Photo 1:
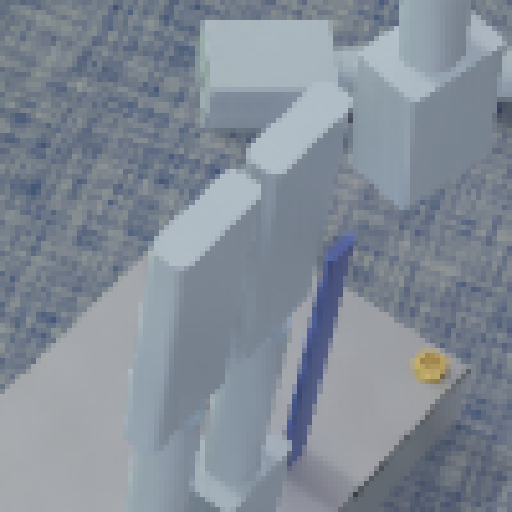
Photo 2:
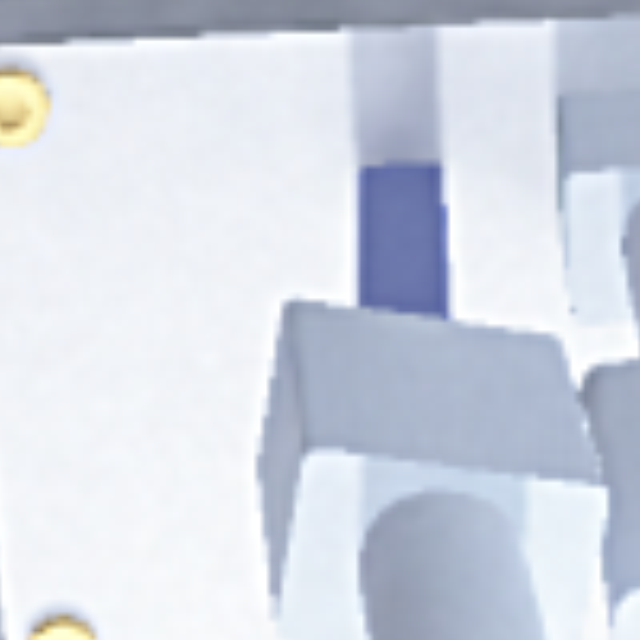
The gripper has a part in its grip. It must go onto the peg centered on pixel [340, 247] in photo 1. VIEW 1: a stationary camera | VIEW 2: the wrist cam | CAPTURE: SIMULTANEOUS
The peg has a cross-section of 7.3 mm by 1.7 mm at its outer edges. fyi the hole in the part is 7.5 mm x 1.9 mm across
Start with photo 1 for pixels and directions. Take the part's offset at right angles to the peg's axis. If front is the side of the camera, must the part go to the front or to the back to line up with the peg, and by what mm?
To the back, 4.3 mm.
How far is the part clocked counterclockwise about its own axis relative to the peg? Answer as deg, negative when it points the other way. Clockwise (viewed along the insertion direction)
-12.6
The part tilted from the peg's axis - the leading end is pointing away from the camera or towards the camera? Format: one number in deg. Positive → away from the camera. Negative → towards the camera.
1.8
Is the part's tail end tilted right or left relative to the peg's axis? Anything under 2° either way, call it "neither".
left
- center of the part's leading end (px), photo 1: (419, 157)
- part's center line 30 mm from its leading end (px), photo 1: (434, 22)
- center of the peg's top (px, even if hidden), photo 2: (405, 397)
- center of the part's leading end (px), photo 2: (409, 405)
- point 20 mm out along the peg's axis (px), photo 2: (407, 491)
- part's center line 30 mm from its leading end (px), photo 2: (449, 602)
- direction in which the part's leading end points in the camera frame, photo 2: [-0.12, -0.47, 0.87]
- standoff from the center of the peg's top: 30.5 mm
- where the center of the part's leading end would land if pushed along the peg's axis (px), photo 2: (405, 268)
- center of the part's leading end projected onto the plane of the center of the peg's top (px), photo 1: (387, 281)
